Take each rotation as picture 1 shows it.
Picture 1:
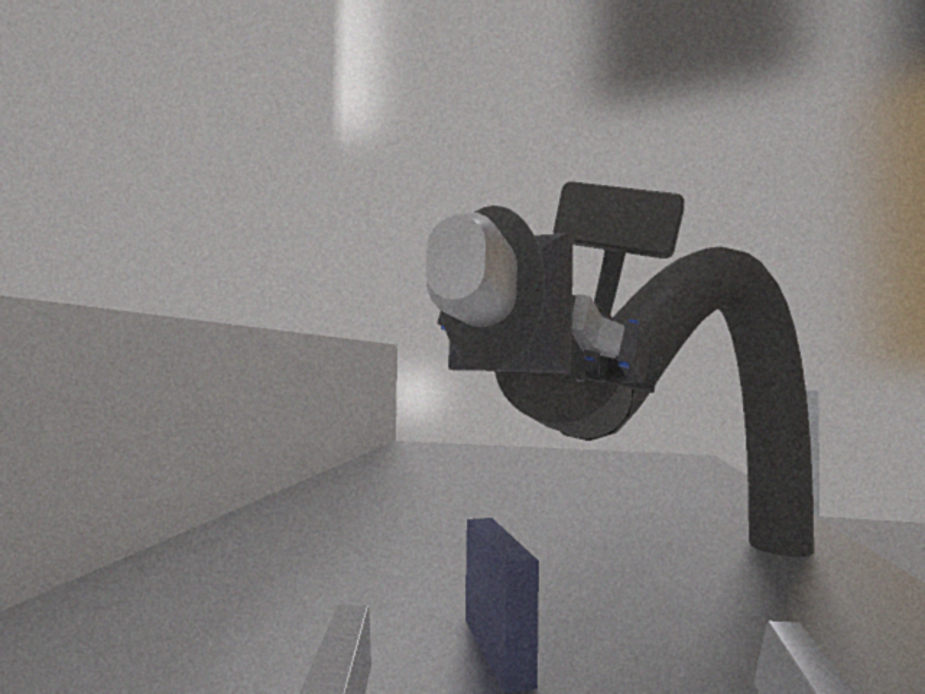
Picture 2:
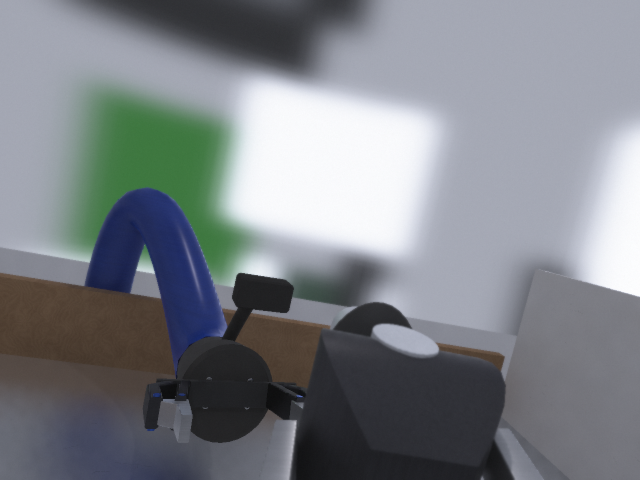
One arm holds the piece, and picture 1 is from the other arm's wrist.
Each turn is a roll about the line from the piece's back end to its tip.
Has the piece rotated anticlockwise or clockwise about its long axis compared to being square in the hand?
anticlockwise
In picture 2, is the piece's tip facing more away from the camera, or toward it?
away
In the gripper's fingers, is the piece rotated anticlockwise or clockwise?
anticlockwise
